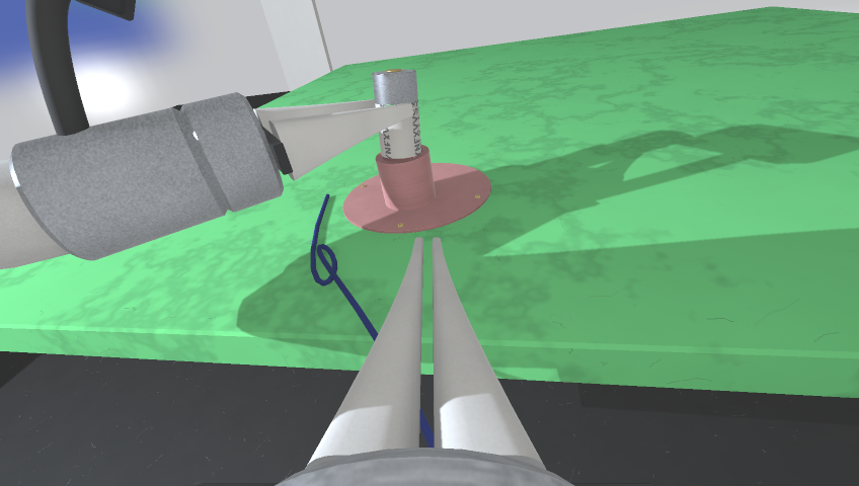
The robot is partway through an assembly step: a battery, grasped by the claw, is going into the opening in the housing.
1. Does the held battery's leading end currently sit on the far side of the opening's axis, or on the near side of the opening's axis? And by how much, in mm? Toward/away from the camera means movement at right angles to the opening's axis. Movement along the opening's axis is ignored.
Unclear from this view: probably between 10.0 mm to the near side and 1.0 mm to the far side. A closer look or another angle would help.
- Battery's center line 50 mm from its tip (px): (395, 87)
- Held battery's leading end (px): (401, 153)
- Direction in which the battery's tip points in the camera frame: [0.05, 0.87, 0.49]
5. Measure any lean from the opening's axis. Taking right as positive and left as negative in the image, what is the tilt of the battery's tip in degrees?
-6°
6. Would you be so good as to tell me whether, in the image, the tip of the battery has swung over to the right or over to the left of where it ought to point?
It has swung 6° over to the left.
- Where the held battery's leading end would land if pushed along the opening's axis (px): (401, 155)
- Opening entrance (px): (402, 153)
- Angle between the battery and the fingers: 96°
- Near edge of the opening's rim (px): (403, 160)
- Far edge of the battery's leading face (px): (400, 147)
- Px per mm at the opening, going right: 1.2
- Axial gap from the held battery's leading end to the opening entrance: 1.8 mm
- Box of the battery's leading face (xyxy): [381, 147, 421, 159]
